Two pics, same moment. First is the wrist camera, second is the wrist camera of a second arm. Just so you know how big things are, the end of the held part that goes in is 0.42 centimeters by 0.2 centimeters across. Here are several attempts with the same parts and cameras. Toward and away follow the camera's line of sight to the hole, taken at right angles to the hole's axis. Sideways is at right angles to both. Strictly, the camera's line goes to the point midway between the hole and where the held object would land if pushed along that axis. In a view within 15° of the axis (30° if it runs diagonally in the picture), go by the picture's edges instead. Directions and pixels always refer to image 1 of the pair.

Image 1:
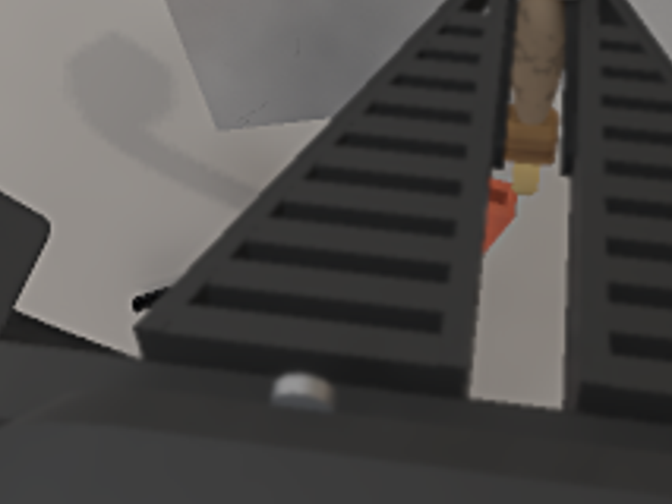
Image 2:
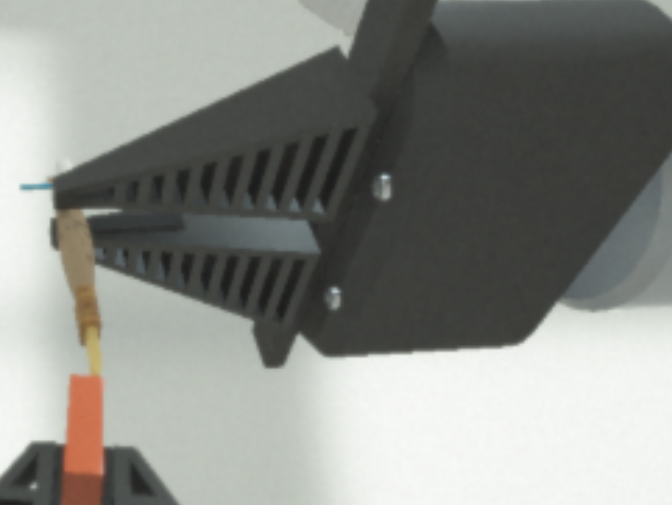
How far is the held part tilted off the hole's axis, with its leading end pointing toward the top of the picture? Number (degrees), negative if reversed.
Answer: -11.8

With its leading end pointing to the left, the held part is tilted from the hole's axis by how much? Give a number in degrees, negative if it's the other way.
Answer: -14.7

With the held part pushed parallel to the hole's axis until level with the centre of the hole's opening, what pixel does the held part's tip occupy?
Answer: [508, 212]

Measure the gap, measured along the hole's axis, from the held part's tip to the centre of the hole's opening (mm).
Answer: 8

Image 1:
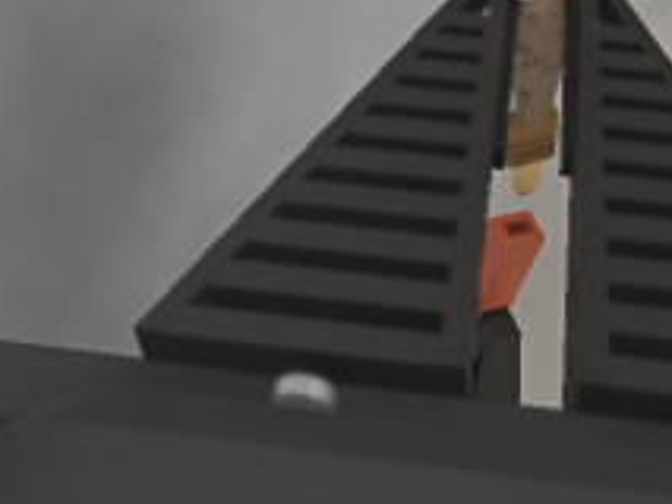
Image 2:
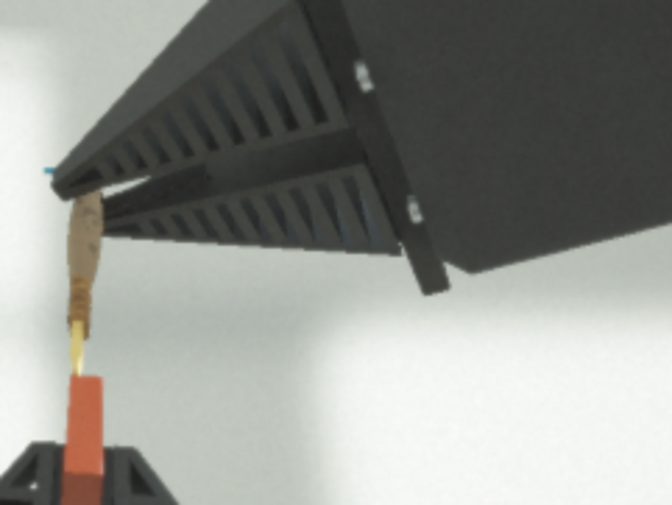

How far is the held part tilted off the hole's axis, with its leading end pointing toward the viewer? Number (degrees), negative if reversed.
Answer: -15.4

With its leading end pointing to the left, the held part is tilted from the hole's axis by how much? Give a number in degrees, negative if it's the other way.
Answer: -11.9

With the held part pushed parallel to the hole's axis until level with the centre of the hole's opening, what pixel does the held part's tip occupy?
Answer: [513, 216]

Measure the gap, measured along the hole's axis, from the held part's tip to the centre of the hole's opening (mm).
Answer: 5
